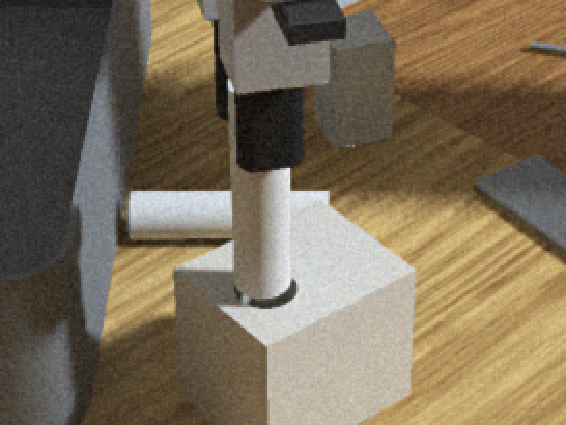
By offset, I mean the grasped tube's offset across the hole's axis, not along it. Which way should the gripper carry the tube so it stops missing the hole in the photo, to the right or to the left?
It should carry it to the right.
